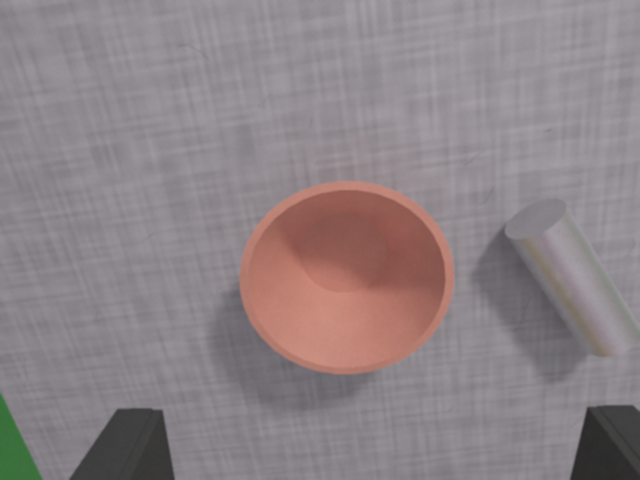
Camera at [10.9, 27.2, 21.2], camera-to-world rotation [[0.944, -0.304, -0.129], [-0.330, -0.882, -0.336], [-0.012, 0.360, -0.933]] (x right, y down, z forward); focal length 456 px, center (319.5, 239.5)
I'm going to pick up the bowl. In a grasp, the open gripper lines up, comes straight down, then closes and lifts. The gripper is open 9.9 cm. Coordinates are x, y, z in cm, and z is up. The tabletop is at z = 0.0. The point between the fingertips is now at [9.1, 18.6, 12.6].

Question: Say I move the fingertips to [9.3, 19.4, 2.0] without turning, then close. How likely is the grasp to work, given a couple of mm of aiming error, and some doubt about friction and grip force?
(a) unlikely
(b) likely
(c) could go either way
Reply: b
